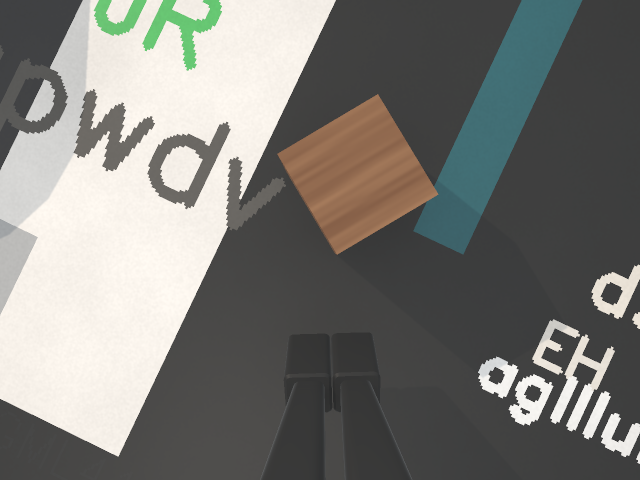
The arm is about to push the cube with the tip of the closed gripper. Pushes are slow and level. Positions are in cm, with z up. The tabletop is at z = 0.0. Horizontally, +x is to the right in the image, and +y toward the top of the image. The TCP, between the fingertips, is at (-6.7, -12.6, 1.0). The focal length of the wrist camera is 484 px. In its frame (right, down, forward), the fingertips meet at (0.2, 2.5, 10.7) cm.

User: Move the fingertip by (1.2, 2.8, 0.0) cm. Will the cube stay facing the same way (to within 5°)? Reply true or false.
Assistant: false

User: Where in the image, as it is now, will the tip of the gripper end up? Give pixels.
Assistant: (384, 226)

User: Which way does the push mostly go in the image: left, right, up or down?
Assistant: up
